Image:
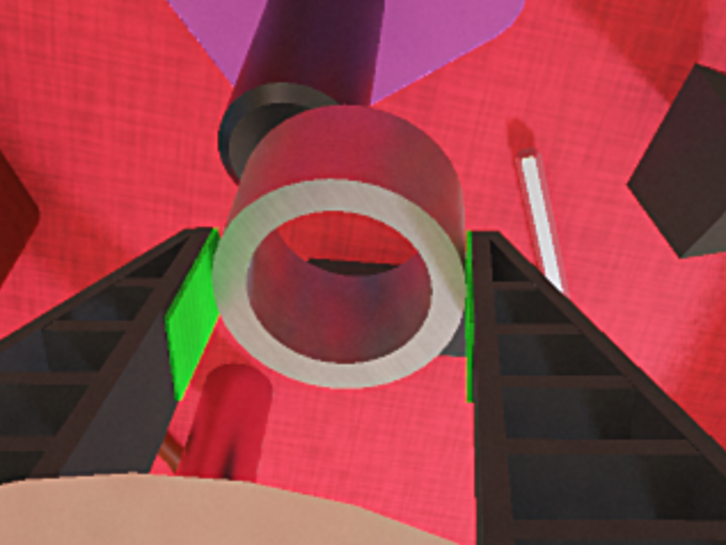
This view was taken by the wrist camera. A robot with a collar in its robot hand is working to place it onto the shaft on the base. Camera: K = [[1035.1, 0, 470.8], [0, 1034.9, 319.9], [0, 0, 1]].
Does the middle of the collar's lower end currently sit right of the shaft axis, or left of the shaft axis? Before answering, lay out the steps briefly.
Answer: Leading end at (352, 207), shaft at (288, 156)
Gap along the axis ≈ 7.4 mm
Pushed straight on, it lands at (356, 180)
Its miss has a component of 71.9 px right
Scale that way ≈ 7.07 px/mm
Offset = 71.9 / 7.07 = 10.2 mm
Answer: Right
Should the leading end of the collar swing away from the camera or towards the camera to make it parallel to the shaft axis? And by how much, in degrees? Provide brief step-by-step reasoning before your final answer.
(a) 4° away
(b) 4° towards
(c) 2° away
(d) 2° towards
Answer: Leading end at (352, 207)
20 mm back along its center line: (340, 288)
If it were straight, that would be at (339, 293)
The difference has a component of 4.9 px towards the camera
At about 6.46 px/mm, that's 4.9 / 6.46 = 0.8 mm
Its rear end leans asin(0.8 / 20) = 2° that way, so its leading end points away from the camera
Answer: d
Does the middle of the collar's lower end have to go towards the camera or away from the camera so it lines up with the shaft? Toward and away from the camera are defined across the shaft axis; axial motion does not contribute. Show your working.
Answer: Leading end at (352, 207), shaft at (288, 156)
Gap along the axis ≈ 7.4 mm
Pushed straight on, it lands at (356, 180)
Its miss has a component of 8.7 px away from the camera
Scale that way ≈ 6.03 px/mm
Offset = 8.7 / 6.03 = 1.4 mm
Answer: Towards
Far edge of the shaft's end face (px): (279, 205)
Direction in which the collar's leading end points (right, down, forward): [-0.01, -0.59, 0.81]
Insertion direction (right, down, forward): [-0.01, -0.62, 0.79]
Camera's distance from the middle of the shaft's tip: 15.1 cm
